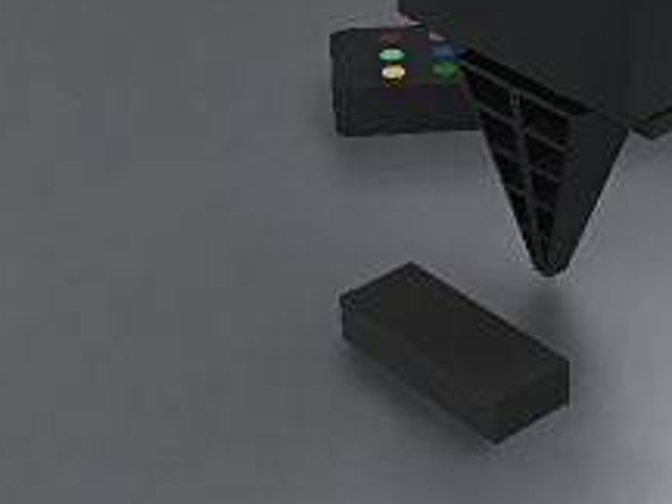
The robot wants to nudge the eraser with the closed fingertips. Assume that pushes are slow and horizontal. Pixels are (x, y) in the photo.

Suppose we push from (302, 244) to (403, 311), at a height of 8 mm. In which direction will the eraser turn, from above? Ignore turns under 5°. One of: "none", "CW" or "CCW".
none

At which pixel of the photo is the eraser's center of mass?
(451, 348)

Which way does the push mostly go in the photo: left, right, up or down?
right
